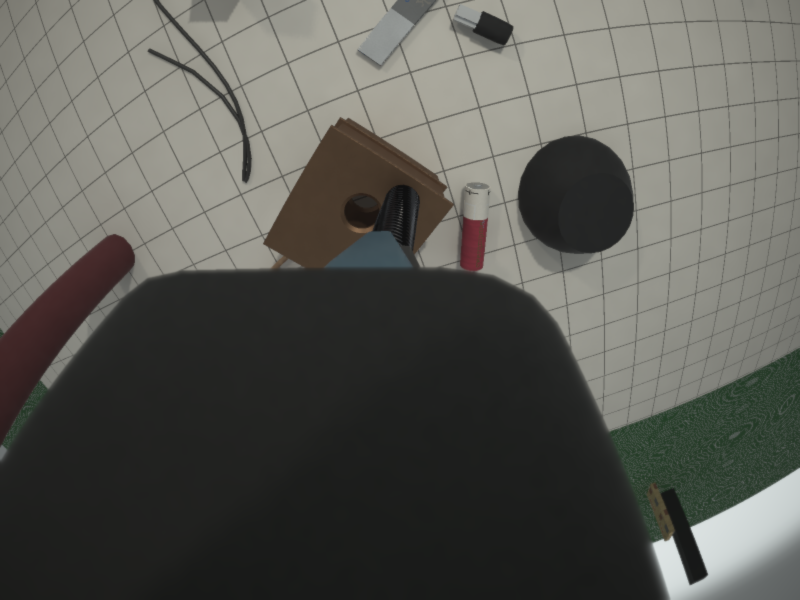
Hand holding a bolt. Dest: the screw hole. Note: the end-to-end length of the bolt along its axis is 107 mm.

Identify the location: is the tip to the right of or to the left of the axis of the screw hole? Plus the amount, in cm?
2.2 cm right
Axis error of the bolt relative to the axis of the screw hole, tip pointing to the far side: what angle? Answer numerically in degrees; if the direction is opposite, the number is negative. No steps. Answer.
-1.0
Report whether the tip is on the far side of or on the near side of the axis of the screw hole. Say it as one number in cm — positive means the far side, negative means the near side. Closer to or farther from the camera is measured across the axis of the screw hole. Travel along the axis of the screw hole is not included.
-1.1
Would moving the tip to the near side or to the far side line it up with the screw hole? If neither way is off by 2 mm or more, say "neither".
far side
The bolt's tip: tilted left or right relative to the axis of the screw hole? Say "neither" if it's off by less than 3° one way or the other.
right
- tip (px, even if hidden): (402, 200)
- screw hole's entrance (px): (361, 213)
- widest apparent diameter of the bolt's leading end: 32 px
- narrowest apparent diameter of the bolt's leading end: 30 px
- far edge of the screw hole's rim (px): (360, 229)
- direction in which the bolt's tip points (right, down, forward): [0.09, -0.55, 0.83]
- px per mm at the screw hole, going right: 1.7
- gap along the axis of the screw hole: 0.1 cm
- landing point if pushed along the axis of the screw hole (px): (402, 199)
